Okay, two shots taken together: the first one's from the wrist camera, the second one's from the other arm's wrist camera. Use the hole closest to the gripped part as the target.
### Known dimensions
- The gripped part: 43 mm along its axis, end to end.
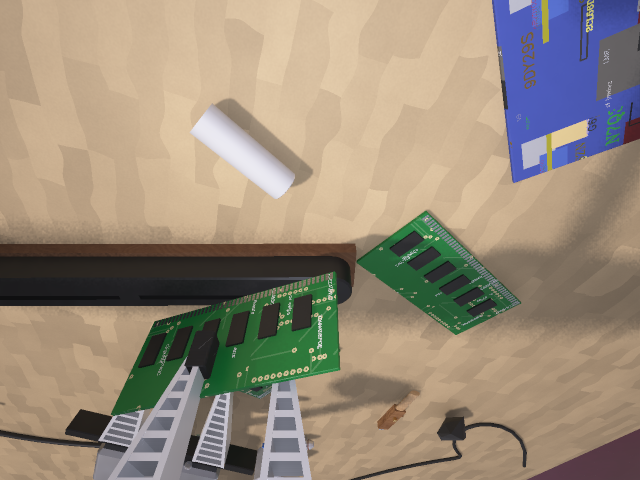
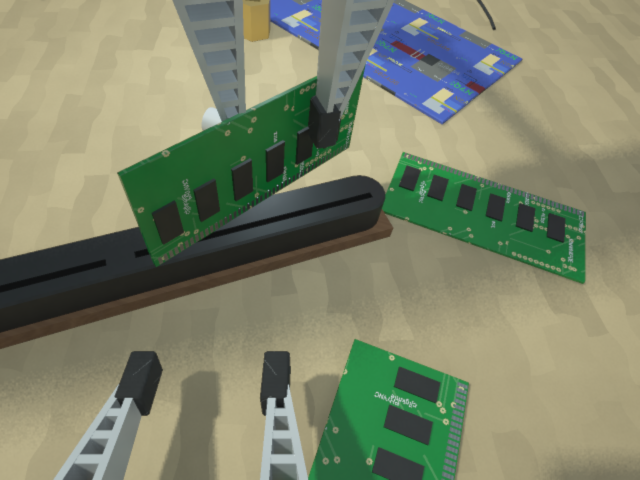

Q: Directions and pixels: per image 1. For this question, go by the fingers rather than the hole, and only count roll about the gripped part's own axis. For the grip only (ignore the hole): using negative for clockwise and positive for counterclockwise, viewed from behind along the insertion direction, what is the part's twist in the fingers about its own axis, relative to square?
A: 21.5°
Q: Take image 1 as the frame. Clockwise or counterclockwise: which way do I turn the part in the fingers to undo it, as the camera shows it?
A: clockwise
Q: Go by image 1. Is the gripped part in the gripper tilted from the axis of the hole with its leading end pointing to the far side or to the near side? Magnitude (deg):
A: far side, 0.1°
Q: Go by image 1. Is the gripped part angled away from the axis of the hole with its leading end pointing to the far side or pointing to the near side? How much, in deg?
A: far side, 0.1°
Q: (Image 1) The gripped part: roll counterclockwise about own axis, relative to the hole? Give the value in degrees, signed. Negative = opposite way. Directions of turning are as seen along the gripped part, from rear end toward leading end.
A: 21.5
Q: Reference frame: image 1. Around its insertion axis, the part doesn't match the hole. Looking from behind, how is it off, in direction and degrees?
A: Counter-clockwise by 21.5°
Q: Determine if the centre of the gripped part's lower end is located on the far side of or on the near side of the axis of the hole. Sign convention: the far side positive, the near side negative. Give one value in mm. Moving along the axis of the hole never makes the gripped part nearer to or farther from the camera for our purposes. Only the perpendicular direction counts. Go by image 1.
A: -7
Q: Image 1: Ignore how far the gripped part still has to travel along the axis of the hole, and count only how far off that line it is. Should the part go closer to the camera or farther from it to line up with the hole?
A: Farther
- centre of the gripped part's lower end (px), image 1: (239, 298)
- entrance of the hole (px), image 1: (238, 297)
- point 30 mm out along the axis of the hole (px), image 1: (224, 355)
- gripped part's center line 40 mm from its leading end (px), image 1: (217, 386)
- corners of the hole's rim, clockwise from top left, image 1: (141, 295), (334, 295), (334, 299), (143, 299)
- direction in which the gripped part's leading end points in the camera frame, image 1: [0.00, -0.64, 0.77]
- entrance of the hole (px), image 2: (262, 222)
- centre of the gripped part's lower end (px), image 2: (263, 198)
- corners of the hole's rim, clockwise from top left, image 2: (137, 250), (367, 192), (370, 197), (138, 257)
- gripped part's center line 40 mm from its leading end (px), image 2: (262, 111)
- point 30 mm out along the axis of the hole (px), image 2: (261, 165)
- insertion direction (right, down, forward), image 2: [-0.08, 0.59, 0.81]
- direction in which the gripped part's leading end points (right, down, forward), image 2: [-0.08, 0.59, 0.81]
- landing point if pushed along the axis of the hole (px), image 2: (263, 209)
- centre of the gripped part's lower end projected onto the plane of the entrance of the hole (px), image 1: (241, 288)
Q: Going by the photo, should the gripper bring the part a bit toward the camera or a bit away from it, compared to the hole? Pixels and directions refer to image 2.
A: A bit toward the camera, 7 mm.
